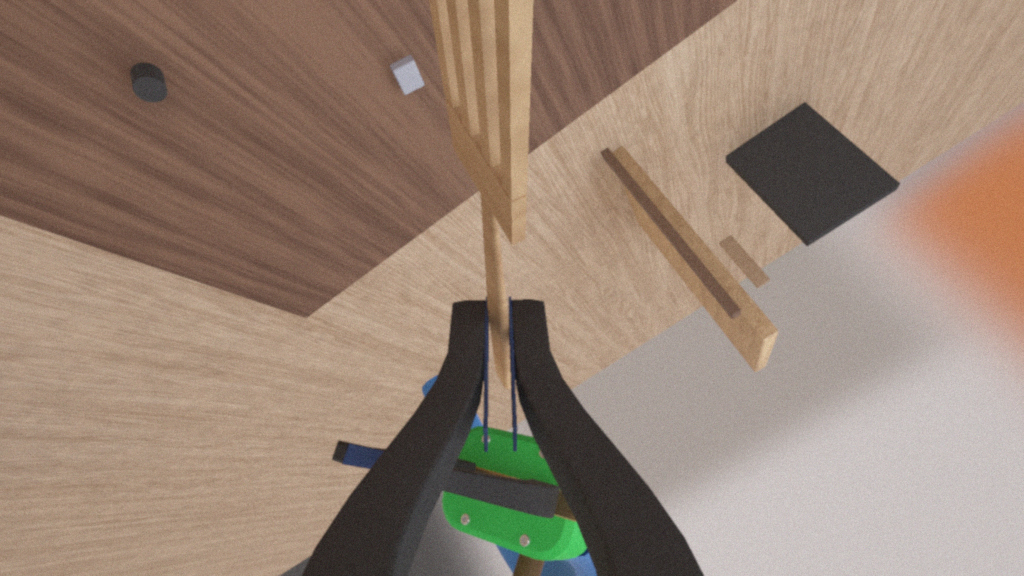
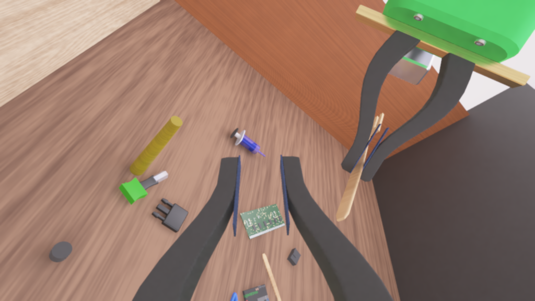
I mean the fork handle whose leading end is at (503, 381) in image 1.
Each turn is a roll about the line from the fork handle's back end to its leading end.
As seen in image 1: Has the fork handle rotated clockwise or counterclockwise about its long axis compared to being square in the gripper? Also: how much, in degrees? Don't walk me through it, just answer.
Counterclockwise, 26 deg
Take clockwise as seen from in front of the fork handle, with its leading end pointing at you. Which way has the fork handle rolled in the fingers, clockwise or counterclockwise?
Clockwise
